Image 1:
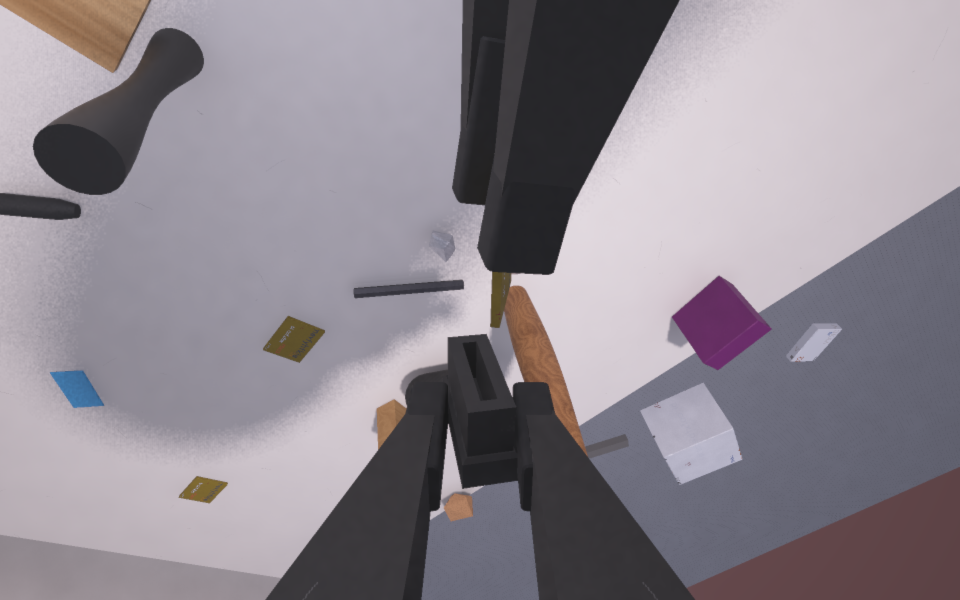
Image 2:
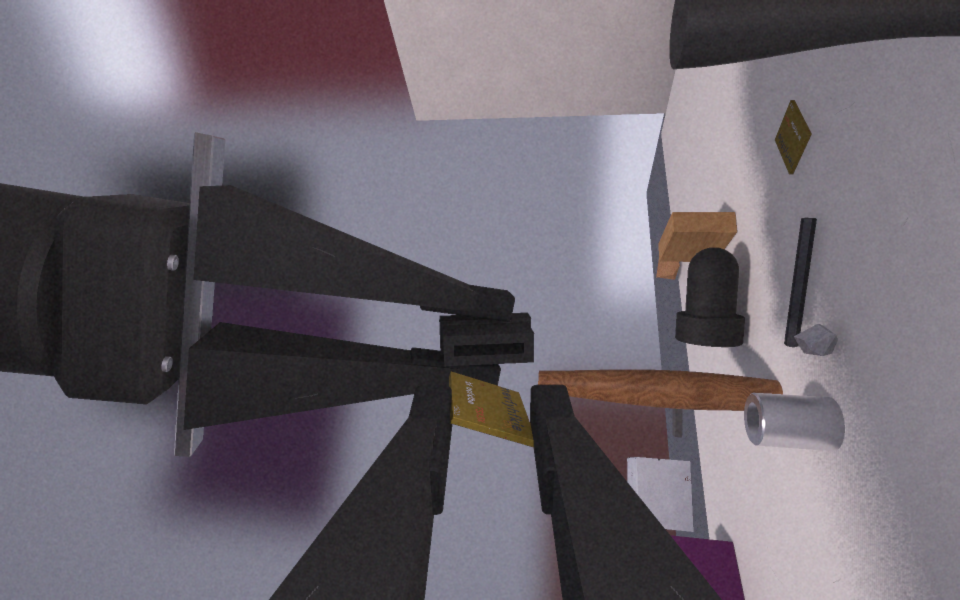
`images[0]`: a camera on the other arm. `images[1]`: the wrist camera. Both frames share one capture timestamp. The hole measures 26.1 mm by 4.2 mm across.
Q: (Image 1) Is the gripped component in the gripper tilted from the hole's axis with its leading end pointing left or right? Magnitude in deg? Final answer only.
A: 0°

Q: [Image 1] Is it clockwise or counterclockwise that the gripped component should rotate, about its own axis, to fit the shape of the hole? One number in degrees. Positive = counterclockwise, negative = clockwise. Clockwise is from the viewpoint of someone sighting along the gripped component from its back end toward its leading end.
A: 21

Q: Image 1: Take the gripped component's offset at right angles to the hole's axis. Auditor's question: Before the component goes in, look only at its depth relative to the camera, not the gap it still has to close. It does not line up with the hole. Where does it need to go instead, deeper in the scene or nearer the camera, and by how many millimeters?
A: Deeper in the scene, 2.6 mm

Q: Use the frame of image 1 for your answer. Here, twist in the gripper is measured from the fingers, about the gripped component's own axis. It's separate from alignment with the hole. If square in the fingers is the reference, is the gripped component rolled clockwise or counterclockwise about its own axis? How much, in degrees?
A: Clockwise, 21°
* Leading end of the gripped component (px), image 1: (501, 302)
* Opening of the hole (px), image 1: (478, 368)
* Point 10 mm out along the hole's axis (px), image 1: (479, 336)
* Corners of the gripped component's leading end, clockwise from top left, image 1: (503, 281), (511, 281), (499, 328), (490, 327)
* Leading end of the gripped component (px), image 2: (484, 384)
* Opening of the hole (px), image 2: (489, 349)
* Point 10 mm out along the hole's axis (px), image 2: (491, 359)
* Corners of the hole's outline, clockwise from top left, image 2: (453, 345), (524, 342), (524, 353), (454, 356)
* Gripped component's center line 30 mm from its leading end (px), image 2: (493, 429)
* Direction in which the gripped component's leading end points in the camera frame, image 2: [-0.08, -0.24, 0.97]
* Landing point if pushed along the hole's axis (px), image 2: (479, 361)
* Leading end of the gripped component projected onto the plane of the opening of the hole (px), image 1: (498, 375)
